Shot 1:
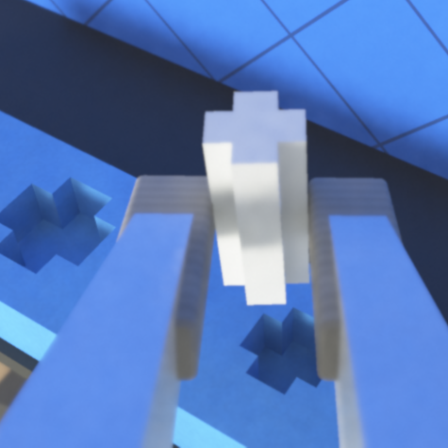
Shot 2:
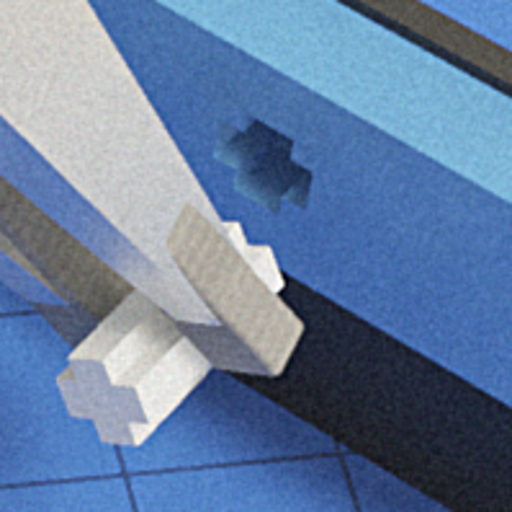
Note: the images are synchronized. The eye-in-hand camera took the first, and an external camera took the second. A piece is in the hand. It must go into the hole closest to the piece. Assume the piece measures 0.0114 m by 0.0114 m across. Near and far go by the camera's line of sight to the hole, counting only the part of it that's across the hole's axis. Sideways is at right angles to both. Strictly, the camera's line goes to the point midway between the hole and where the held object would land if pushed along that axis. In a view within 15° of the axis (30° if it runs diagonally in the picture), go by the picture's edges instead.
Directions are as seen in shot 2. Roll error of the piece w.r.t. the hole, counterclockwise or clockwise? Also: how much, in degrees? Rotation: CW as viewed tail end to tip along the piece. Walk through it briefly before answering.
Across its tip, its midline runs from (219, 221) to (252, 304)
Matched to the hole, that would run from (243, 229) to (228, 297)
So it's rolled about 32° counterclockwise
Answer: Counterclockwise, 32 degrees
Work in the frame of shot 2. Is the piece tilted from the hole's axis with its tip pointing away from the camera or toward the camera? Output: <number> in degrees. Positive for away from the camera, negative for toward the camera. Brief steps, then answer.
Tip at (236, 263)
20 mm back along its center line: (139, 363)
If it were straight, that would be at (135, 364)
The difference has a component of 3.5 px toward the camera
At about 5.21 px/mm, that's 3.5 / 5.21 = 0.7 mm
Its tail end leans asin(0.7 / 20) = 2° that way, so its tip points away from the camera
Answer: +2
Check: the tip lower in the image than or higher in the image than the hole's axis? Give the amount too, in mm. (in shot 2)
Lower, 5.8 mm
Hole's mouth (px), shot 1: (289, 349)
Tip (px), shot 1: (267, 268)
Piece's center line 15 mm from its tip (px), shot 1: (260, 197)
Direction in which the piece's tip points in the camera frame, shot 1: [0.01, 0.68, 0.74]
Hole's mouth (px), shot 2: (262, 164)
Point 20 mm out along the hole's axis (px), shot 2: (164, 262)
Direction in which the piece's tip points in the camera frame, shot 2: [0.64, -0.54, 0.55]
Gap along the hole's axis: 12.6 mm
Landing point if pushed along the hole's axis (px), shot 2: (297, 201)
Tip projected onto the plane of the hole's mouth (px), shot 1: (268, 319)
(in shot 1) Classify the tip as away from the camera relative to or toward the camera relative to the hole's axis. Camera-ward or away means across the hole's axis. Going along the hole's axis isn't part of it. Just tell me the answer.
Away
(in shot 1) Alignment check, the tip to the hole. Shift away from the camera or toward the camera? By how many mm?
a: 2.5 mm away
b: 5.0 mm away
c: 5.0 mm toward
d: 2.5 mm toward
c
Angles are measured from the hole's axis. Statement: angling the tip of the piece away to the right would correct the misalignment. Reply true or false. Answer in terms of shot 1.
false
